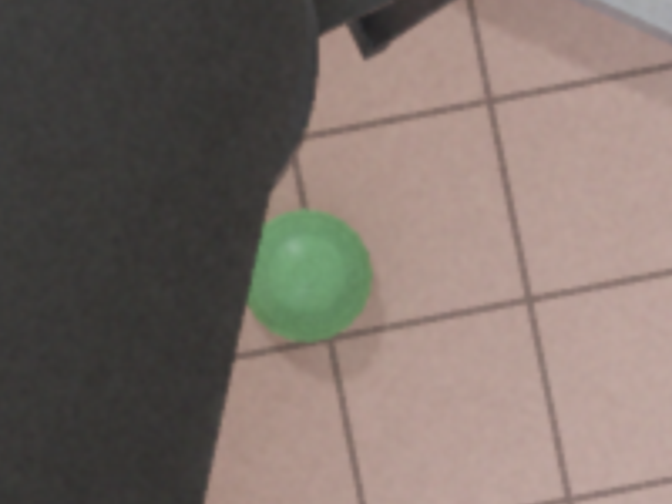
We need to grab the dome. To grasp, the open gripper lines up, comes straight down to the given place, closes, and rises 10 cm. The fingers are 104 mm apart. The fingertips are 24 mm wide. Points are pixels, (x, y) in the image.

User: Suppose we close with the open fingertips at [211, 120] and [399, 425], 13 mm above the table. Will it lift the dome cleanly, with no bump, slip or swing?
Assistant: No.
